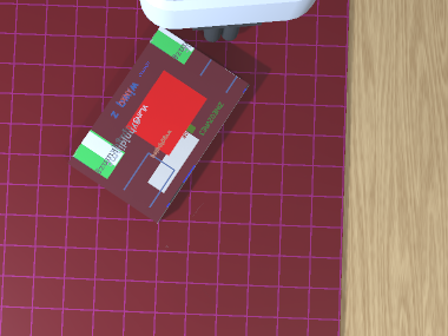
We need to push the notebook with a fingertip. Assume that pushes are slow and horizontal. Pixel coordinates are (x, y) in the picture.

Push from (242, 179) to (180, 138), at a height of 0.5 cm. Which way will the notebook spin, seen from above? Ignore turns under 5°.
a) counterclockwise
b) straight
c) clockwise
b
